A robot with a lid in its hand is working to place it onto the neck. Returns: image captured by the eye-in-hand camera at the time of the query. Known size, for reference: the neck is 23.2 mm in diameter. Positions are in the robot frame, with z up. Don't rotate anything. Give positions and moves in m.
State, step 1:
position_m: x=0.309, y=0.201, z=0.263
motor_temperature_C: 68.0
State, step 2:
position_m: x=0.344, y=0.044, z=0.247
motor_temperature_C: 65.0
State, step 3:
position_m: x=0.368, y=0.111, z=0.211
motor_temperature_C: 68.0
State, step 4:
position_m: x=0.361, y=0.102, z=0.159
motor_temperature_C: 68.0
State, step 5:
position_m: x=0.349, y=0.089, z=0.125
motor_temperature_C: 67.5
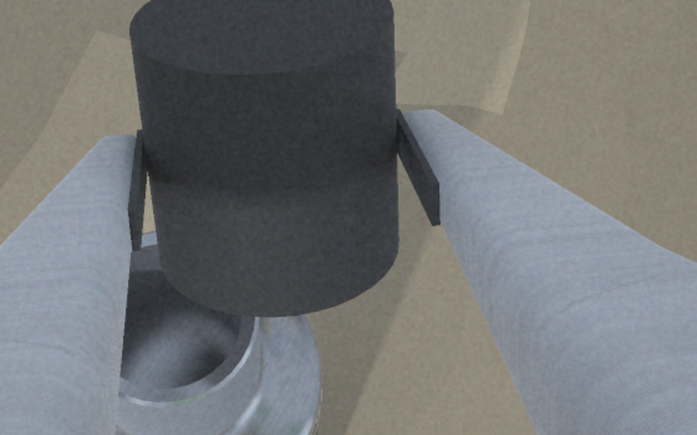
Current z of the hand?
0.125
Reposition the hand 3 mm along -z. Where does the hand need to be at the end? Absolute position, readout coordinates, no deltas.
x=0.349, y=0.089, z=0.122
